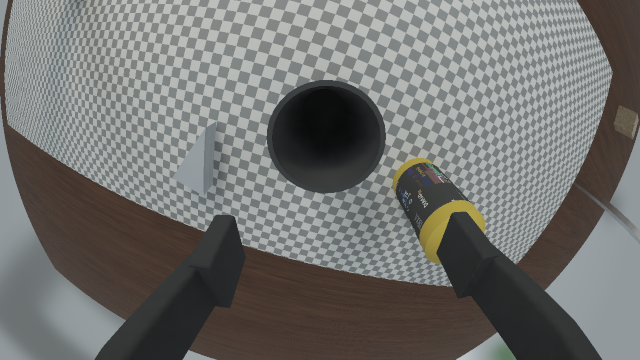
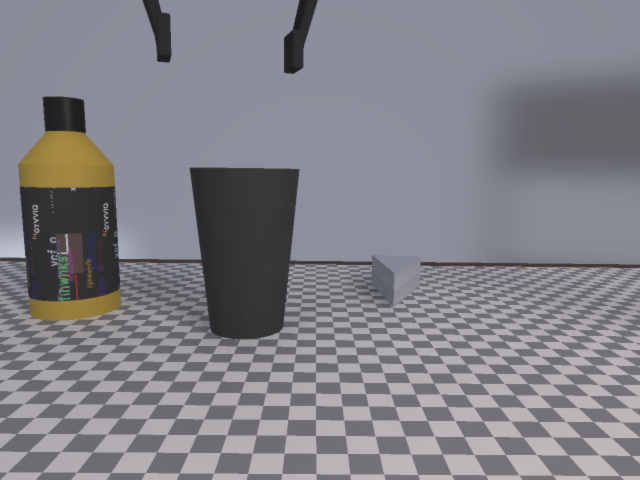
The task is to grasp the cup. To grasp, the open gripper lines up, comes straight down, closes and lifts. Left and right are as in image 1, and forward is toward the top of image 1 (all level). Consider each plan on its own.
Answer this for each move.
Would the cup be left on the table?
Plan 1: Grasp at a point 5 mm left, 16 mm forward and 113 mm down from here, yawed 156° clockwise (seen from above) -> No.
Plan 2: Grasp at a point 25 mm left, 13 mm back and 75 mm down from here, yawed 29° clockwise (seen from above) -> Yes.
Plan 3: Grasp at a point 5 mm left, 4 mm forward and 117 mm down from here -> No.
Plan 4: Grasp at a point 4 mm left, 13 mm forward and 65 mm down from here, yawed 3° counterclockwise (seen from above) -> Yes.
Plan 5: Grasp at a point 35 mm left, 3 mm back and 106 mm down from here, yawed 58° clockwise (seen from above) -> Yes.
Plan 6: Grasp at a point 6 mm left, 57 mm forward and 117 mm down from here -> Yes.
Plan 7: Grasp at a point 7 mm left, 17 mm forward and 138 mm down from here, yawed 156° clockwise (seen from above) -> No.
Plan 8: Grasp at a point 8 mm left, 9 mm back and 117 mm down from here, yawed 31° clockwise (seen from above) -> Yes.
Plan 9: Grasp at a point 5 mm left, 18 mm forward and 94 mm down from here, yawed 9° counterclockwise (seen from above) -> No.
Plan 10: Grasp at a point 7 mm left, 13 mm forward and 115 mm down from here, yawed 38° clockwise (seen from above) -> No.
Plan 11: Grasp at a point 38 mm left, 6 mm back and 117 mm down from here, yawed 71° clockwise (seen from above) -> Yes.
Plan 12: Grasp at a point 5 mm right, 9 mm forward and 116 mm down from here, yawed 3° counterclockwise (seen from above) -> Yes.
